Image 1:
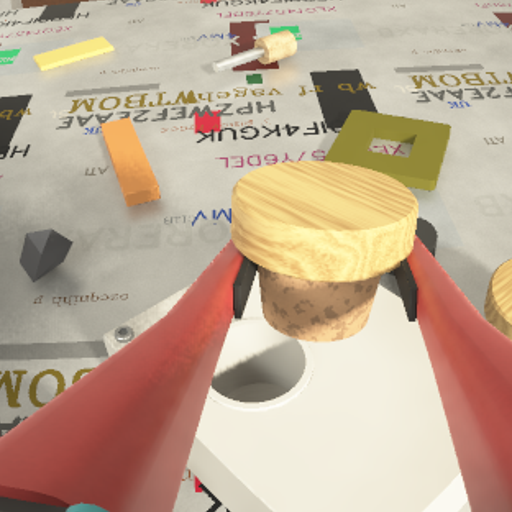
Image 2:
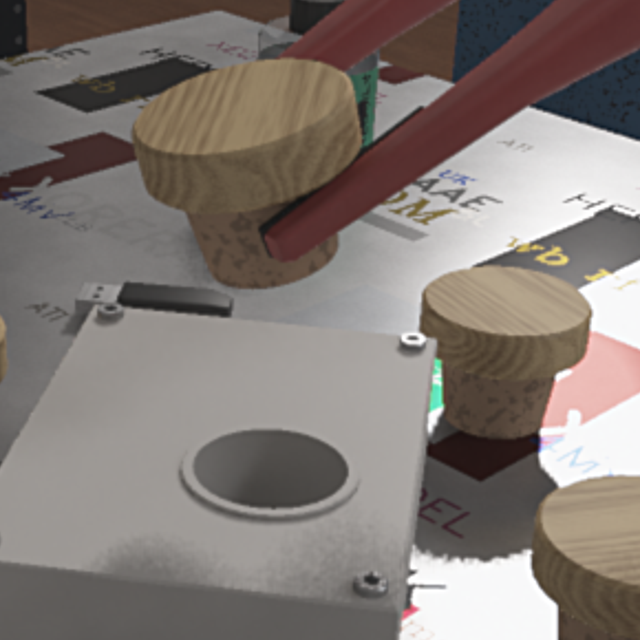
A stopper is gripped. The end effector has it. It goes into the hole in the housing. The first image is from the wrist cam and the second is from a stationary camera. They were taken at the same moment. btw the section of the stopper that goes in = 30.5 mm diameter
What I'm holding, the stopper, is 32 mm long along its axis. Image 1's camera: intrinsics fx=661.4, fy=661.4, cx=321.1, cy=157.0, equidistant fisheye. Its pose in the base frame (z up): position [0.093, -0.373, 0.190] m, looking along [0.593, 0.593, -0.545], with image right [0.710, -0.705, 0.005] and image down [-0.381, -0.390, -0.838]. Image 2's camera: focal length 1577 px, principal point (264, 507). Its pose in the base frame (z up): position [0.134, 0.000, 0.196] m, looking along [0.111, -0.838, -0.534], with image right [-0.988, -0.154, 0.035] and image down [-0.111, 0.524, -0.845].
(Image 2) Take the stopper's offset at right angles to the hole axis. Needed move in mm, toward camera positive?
22.6 mm
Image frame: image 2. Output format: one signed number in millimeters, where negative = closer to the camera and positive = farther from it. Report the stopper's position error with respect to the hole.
22.6
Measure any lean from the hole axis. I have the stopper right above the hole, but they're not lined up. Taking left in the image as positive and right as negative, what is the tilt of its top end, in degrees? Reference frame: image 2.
13°
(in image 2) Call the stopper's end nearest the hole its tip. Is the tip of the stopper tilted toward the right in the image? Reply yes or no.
yes
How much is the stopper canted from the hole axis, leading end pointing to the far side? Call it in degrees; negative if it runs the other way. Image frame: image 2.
+5
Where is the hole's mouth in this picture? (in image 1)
(253, 361)
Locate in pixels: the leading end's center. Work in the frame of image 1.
(315, 311)
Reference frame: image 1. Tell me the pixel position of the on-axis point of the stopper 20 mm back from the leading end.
(321, 240)
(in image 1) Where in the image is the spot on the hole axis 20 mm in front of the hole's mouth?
(249, 316)
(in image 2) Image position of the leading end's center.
(273, 255)
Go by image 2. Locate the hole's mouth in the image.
(270, 467)
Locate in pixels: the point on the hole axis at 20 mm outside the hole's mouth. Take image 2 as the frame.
(274, 378)
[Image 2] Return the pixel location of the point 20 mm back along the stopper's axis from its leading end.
(253, 164)
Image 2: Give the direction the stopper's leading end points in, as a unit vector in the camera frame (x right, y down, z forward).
[0.20, 0.78, 0.59]
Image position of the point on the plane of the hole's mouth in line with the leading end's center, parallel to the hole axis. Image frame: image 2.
(267, 412)
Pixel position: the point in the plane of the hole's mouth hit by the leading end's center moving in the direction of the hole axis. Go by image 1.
(315, 396)
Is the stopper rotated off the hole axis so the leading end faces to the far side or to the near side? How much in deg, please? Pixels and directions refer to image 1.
Near side, 13°
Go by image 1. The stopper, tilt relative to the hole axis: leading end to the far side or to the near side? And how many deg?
Near side, 13°
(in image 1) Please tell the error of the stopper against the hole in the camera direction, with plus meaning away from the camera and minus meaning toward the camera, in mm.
-14.4 mm
